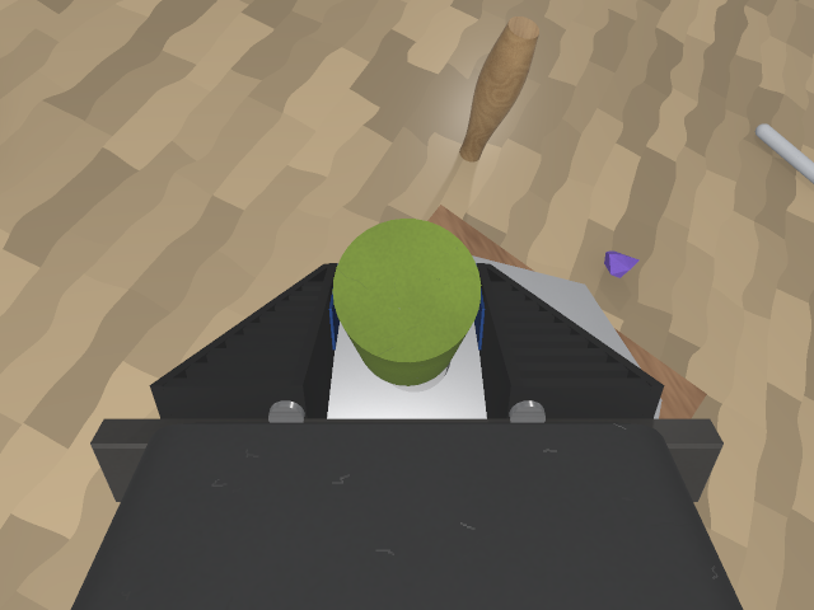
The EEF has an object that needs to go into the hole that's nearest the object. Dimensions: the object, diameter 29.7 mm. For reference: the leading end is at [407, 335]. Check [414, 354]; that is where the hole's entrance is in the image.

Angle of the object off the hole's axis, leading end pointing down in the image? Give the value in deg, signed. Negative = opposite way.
0
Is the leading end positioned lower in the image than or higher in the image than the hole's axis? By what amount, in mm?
lower, 4.9 mm
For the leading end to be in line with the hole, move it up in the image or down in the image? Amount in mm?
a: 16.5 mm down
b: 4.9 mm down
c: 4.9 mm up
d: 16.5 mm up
c
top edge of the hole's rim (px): [414, 318]
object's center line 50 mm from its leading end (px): [407, 296]
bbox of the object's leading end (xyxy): [356, 286, 457, 386]
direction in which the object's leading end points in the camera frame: [0.00, 0.21, 0.98]
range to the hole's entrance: 25.6 cm
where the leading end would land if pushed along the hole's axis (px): [407, 366]
